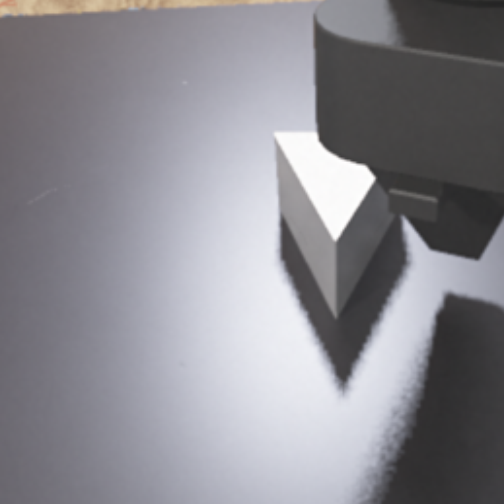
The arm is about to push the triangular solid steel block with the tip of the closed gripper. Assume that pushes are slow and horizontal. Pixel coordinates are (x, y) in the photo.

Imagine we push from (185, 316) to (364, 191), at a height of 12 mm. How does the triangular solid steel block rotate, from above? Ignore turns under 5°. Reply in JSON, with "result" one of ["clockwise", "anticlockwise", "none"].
{"result": "anticlockwise"}
